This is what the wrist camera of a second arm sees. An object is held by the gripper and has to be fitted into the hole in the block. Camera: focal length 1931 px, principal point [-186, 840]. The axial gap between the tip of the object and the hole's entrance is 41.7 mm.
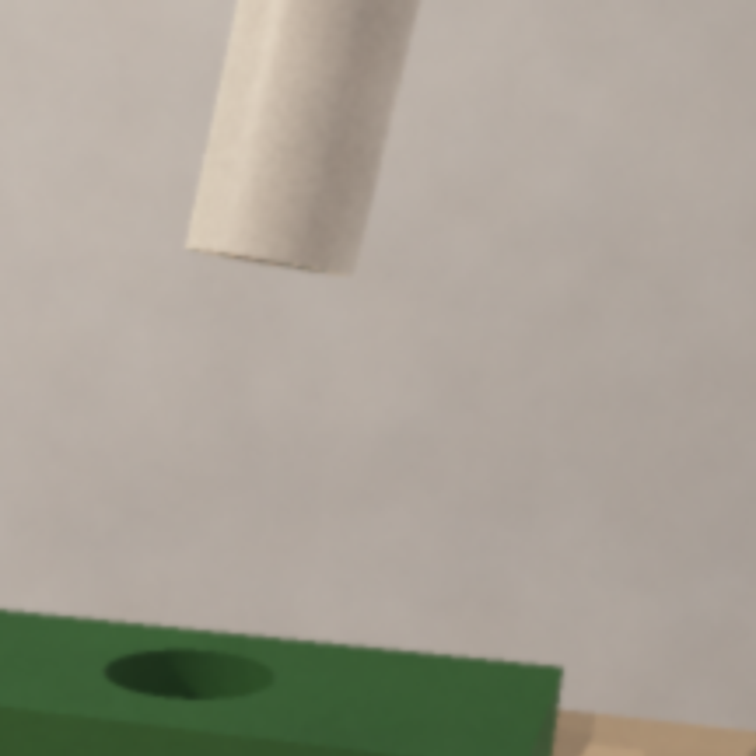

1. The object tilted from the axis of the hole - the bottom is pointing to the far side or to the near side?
Near side
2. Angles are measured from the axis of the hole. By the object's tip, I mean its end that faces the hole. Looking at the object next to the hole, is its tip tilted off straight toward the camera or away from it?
Its tip is tilted off toward the camera.
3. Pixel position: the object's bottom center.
[270, 262]
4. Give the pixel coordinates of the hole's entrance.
[189, 673]
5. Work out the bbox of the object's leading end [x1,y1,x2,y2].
[186, 248, 356, 277]
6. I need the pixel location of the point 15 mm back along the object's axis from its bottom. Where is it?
[307, 98]
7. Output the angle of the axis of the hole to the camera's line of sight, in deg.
73
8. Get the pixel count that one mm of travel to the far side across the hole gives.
2.8
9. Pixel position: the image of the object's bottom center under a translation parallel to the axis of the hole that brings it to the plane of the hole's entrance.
[242, 677]
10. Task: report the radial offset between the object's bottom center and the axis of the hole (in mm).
5
